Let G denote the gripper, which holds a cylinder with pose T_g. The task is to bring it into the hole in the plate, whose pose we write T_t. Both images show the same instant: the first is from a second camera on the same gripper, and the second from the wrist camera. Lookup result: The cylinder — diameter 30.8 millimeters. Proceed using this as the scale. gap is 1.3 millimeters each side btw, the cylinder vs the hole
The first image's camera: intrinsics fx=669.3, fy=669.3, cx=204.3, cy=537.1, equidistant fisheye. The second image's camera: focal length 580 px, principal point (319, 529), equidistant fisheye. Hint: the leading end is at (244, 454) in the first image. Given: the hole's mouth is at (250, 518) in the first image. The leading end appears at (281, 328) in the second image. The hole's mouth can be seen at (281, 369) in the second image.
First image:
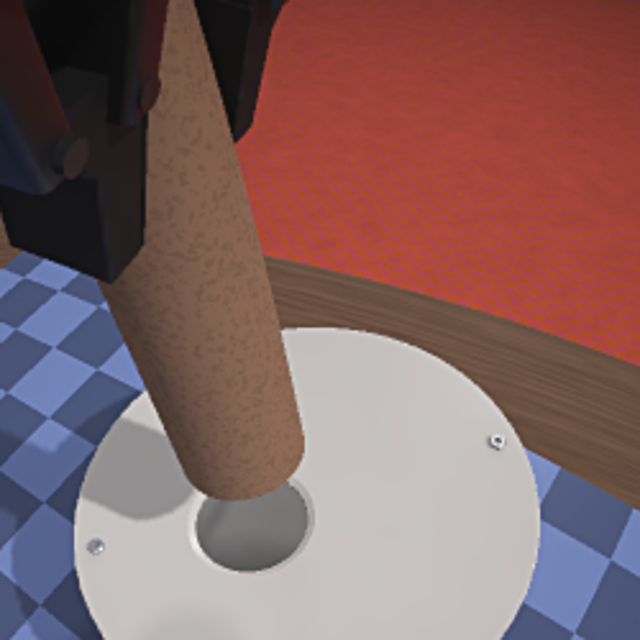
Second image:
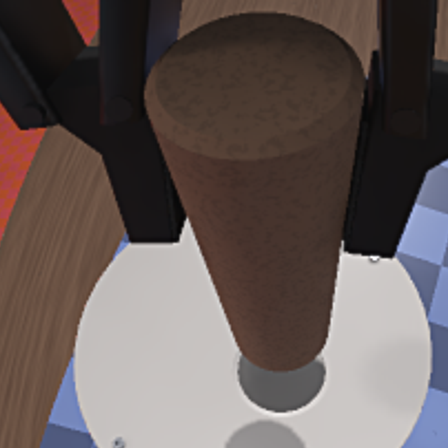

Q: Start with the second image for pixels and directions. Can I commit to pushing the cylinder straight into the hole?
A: Not yet. Swing the cylinder's rear end 4° further from the camera, pivoting on its leading end. Shift the cylinder 3 mm nearer to the camera. Then slide it straight in.
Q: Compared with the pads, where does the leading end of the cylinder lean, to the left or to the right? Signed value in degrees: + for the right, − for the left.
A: +2
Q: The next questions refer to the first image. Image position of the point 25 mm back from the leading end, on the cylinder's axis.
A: (220, 383)
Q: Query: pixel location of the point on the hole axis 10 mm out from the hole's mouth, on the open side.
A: (245, 500)
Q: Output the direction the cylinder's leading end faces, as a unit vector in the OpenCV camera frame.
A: [0.25, 0.53, 0.81]
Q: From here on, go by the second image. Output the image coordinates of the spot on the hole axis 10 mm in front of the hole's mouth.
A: (281, 361)
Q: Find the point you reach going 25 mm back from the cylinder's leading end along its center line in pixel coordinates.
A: (278, 301)
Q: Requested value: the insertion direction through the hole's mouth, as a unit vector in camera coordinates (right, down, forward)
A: [-0.06, 0.05, 1.00]
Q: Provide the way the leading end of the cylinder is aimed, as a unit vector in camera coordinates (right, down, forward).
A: [-0.03, -0.02, 1.00]
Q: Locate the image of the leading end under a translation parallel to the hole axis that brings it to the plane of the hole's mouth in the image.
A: (281, 361)
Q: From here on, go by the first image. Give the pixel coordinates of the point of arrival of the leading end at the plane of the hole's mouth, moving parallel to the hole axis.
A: (261, 521)
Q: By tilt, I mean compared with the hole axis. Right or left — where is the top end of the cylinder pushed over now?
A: It is pushed over to the left.
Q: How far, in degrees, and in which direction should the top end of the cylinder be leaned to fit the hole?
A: 2° to the right
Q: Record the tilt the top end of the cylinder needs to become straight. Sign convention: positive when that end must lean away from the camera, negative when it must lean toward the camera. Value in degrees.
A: -4°
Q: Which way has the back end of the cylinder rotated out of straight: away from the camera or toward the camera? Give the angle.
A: Away from the camera, 4°
